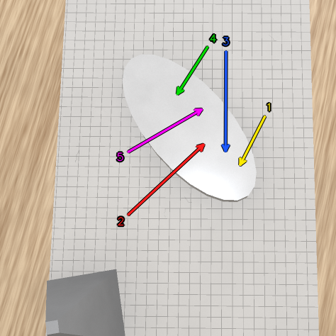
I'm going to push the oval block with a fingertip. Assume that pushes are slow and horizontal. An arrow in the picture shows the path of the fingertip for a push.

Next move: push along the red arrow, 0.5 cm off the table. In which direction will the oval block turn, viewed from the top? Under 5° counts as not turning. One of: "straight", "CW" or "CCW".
CCW
